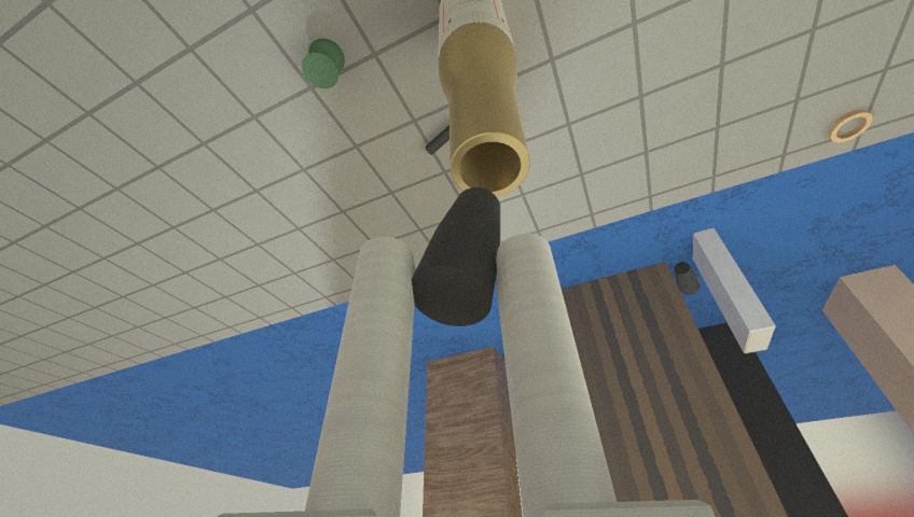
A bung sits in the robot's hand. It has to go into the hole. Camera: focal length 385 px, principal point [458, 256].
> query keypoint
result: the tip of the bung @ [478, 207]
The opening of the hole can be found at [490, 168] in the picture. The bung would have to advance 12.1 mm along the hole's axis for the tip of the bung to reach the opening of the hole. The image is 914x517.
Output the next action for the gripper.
Tilt the bung's rear end 12 degrees right and 11 degrees away from the camera, pivoting on its leading end. Move the bung 0.5 cm right and 0.6 cm toward the camera. Then slide it straight in.
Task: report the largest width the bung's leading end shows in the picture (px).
46
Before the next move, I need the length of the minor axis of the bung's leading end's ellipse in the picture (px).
38
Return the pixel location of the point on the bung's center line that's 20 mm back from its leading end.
[466, 244]
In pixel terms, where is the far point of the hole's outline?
[492, 192]
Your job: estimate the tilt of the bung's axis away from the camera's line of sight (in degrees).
34
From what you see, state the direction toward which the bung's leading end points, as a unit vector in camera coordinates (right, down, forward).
[0.21, -0.63, 0.75]
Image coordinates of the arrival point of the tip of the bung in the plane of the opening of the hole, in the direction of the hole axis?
[476, 184]
